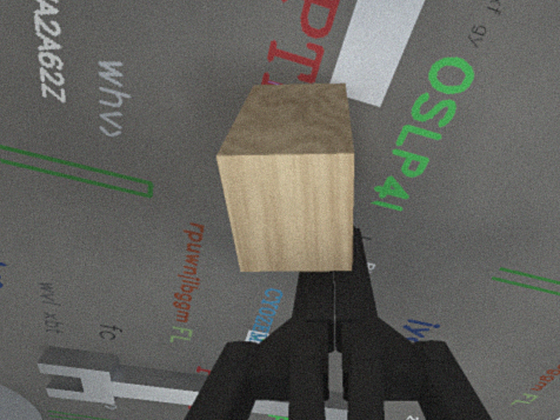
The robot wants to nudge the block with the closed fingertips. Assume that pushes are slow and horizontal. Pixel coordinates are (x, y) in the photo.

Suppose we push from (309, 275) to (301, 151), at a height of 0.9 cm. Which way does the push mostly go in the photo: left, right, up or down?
up

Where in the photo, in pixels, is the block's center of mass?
(297, 168)

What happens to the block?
It slides along with almost no turn.
